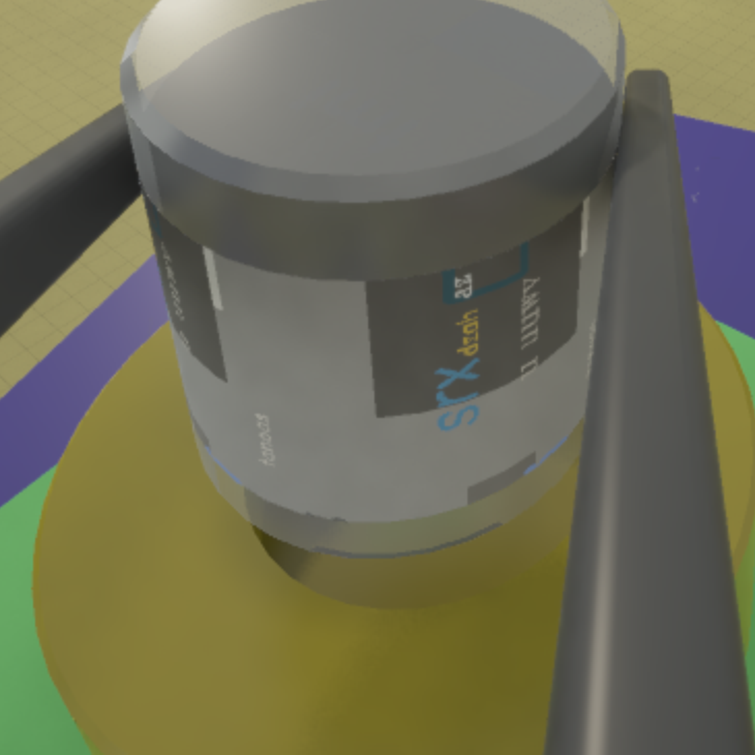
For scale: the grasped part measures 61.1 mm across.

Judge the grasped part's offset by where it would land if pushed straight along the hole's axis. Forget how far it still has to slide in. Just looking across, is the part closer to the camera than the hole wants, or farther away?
closer
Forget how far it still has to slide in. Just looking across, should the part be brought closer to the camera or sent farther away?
farther away
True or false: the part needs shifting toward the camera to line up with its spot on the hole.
False
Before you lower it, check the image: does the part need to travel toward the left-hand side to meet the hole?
No
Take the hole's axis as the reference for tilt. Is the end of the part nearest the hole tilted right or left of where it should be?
left
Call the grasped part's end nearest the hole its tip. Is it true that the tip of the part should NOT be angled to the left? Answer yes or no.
yes
